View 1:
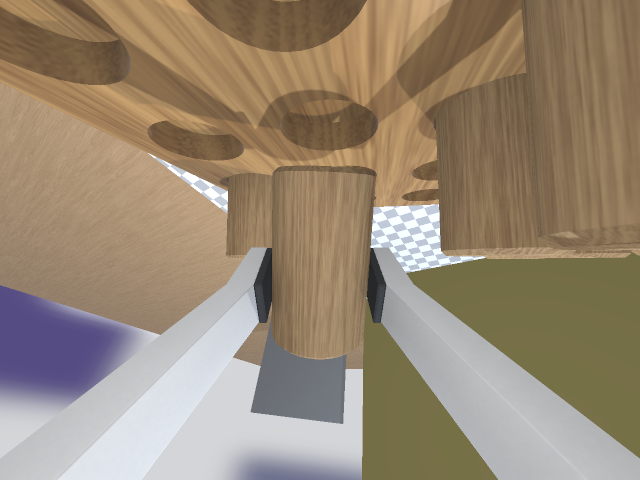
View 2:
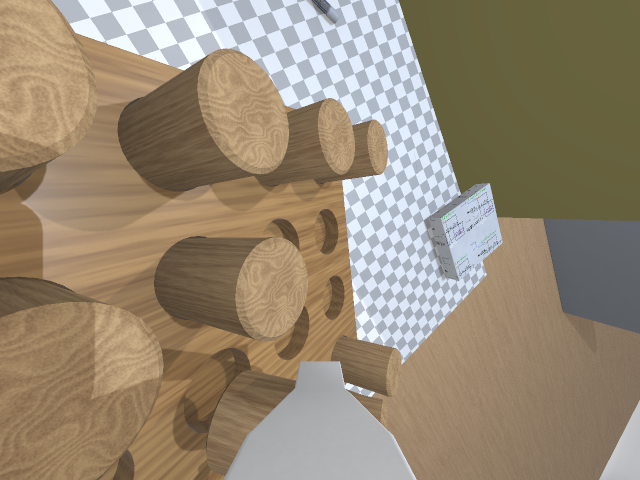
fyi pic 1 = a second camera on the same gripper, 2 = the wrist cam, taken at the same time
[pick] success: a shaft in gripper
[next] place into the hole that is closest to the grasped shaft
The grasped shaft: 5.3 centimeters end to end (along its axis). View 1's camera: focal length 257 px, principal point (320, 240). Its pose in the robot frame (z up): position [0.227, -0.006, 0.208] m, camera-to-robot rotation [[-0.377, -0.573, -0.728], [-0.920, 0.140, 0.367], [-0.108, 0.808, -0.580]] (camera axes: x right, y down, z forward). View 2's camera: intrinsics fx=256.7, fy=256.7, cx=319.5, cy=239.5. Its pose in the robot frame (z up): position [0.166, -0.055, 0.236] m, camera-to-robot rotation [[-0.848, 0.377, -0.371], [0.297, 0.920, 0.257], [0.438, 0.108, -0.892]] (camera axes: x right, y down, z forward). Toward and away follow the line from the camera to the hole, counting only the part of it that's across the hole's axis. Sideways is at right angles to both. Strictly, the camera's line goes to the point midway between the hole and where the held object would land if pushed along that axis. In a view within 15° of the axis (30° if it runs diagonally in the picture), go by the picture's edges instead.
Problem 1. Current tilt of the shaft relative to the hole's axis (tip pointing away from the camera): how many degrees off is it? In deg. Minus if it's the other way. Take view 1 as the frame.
-15
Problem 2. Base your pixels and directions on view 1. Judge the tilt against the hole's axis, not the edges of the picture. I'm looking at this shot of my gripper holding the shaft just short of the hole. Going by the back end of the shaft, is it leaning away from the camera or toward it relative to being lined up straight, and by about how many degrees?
Away from the camera, 15°
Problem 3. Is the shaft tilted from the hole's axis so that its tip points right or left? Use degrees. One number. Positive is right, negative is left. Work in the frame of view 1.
3
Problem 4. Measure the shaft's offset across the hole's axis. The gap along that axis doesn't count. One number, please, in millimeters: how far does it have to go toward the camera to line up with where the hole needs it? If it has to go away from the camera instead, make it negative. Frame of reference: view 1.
-6.8 mm
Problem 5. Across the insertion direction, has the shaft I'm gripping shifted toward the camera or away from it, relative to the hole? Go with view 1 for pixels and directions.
It has shifted toward the camera.
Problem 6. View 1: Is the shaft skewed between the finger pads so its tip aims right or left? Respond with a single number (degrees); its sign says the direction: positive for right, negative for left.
2
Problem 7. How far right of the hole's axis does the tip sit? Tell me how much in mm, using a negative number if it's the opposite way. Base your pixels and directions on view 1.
-1.4
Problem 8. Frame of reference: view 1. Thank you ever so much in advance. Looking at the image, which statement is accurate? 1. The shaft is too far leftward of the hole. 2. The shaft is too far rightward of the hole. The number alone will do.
1
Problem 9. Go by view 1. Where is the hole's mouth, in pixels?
(328, 129)
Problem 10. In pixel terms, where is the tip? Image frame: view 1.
(324, 170)
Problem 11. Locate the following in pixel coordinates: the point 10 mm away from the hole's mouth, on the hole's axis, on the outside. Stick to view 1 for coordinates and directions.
(328, 159)
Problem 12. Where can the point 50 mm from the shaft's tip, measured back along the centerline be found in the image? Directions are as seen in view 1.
(318, 324)
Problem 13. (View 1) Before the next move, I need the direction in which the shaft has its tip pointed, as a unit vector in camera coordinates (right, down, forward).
[0.04, -0.98, -0.18]
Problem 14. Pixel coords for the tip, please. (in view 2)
(233, 415)
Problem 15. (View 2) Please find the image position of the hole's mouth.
(221, 388)
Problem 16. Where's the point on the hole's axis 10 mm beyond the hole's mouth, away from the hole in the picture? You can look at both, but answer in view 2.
(237, 396)
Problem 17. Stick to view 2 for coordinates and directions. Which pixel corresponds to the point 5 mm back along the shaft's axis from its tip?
(245, 419)
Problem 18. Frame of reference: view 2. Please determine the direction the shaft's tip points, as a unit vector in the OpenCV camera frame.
[-0.95, -0.04, 0.30]
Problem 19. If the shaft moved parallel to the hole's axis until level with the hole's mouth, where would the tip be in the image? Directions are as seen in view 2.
(206, 400)
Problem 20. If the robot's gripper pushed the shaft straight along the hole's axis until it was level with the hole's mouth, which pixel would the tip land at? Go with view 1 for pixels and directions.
(324, 118)
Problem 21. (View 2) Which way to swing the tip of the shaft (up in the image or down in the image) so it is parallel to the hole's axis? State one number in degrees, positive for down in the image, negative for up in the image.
-9
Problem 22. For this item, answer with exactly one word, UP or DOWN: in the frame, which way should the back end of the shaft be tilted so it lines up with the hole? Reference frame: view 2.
DOWN
